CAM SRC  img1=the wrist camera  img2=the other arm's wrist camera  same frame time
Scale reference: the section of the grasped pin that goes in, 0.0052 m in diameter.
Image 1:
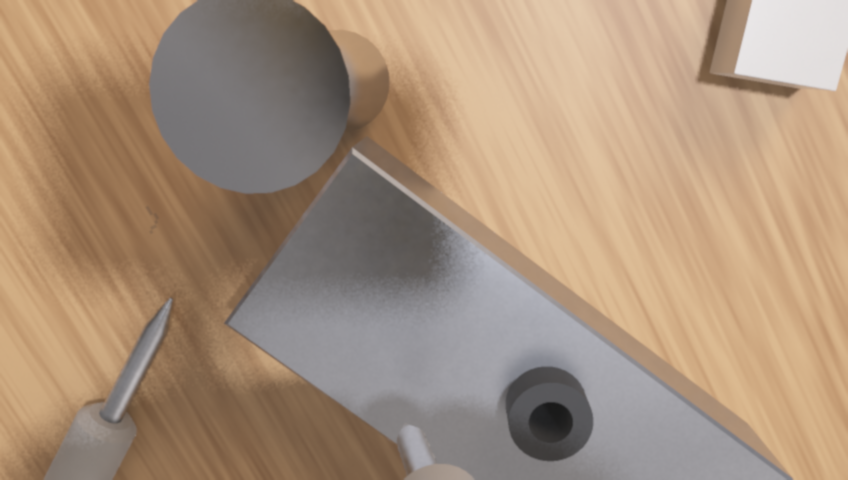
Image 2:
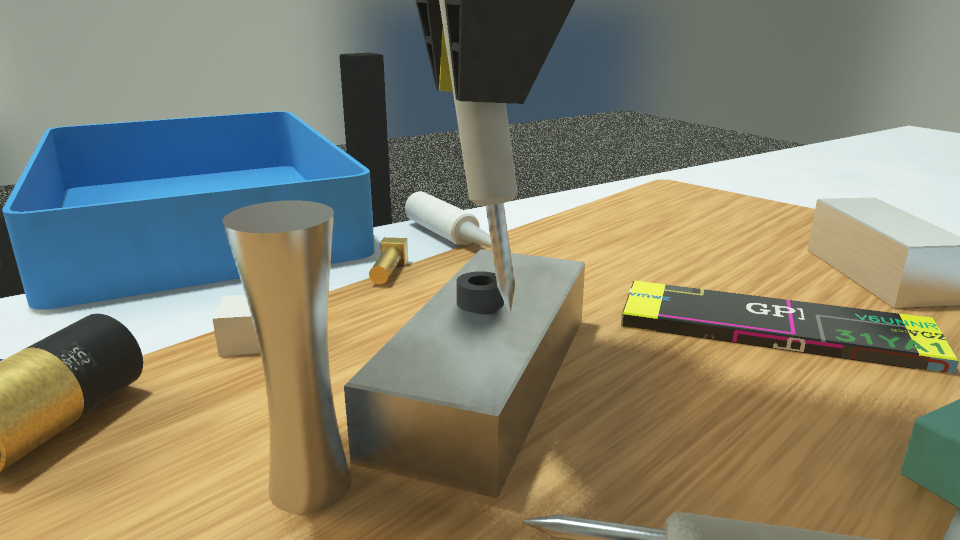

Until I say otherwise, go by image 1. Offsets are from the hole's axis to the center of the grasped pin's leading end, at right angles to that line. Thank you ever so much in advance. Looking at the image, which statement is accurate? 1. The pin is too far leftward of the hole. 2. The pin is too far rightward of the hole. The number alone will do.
1
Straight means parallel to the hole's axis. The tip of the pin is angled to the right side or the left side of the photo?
It is angled to the left side.
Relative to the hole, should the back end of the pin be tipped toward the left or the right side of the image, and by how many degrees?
Toward the left side, 11 degrees
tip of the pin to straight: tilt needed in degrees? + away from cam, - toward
-4°
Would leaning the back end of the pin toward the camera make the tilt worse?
Yes
